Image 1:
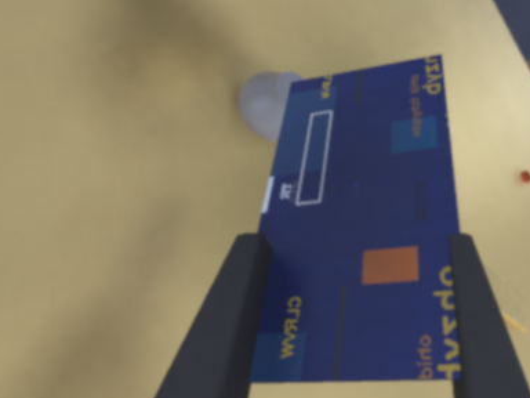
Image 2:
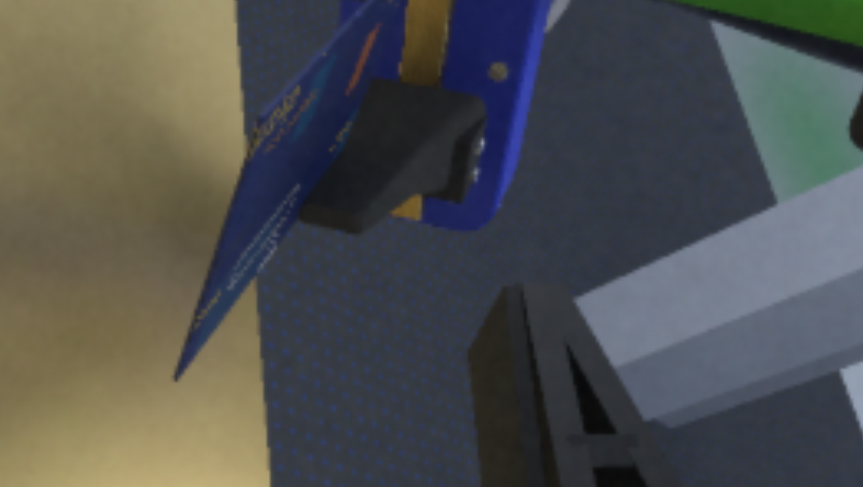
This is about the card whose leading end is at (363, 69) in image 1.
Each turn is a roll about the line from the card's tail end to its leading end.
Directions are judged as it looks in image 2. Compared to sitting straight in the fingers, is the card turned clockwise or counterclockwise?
Clockwise
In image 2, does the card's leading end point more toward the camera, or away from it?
Toward
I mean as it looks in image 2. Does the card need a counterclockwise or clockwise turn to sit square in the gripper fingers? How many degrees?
16° counterclockwise
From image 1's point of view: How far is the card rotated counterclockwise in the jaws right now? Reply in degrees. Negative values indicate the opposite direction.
16
